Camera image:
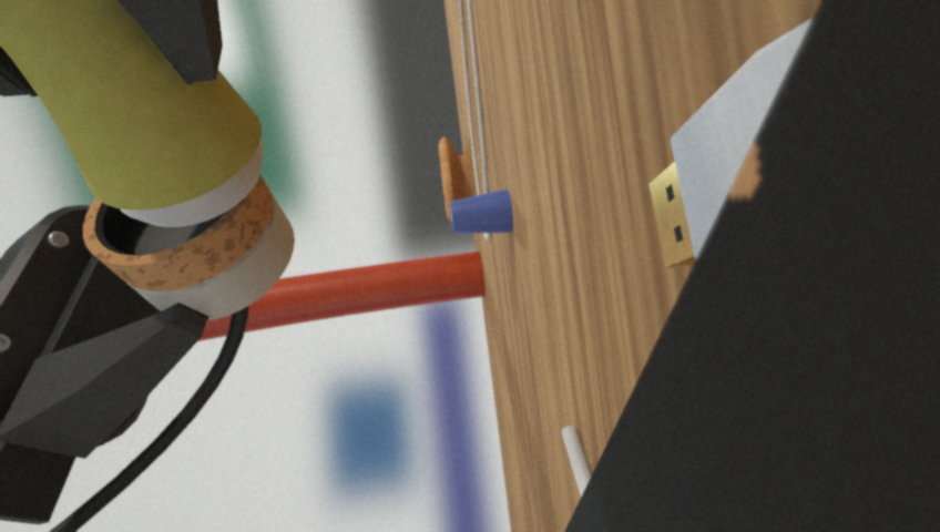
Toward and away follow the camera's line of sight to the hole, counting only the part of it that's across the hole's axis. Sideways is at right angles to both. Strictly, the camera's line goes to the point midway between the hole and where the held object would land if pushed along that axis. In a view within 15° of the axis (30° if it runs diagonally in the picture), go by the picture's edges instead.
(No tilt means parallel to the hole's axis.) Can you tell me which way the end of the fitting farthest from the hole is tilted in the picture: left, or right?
Right
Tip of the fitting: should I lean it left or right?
Right.
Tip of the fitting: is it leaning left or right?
Left.
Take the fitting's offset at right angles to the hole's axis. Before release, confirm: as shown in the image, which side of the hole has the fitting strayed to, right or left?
Right
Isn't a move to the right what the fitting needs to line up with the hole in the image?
No
